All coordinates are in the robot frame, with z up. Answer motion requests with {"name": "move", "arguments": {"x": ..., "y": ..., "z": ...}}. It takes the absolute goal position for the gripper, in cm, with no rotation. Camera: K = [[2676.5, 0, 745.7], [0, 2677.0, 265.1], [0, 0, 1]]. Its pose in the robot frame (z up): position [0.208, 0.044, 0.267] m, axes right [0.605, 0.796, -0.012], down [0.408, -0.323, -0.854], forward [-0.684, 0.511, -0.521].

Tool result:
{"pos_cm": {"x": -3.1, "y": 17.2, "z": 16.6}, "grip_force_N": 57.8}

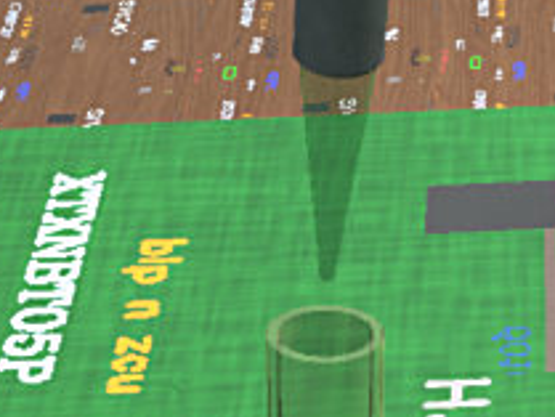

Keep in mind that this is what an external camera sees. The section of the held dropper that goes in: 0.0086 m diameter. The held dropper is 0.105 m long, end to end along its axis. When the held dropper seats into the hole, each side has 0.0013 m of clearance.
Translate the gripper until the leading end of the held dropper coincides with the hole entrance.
{"name": "move", "arguments": {"x": -3.2, "y": 17.1, "z": 15.8}}
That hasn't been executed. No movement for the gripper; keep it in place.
{"name": "move", "arguments": {"x": -3.1, "y": 17.2, "z": 16.6}}
